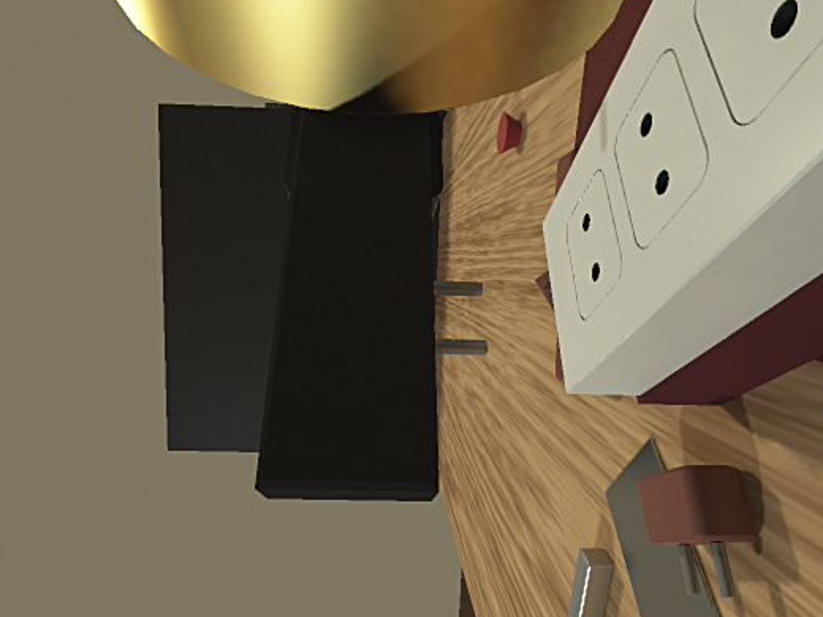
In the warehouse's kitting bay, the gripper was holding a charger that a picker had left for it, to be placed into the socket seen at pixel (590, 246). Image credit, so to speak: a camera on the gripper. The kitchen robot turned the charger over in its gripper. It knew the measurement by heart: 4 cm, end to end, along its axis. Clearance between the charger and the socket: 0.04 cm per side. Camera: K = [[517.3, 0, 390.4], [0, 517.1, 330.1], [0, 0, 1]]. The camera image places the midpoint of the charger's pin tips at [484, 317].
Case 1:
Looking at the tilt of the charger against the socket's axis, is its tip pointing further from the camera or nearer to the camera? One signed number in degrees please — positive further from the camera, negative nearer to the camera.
0.3
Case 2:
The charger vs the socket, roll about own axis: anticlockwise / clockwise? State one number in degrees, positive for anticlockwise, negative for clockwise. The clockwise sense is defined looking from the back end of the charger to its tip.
0.0
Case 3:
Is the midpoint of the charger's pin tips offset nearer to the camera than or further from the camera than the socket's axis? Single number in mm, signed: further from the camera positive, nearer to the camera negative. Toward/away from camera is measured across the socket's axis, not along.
-16.4
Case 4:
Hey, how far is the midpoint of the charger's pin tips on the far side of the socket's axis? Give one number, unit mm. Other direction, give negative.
-16.4
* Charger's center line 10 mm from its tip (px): [450, 316]
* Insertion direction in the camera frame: [1.00, 0.03, 0.03]
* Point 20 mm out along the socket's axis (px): [528, 244]
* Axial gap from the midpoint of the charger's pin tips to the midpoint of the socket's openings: 36.4 mm
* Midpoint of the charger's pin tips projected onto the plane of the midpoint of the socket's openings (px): [608, 321]
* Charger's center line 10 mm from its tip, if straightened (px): [450, 316]
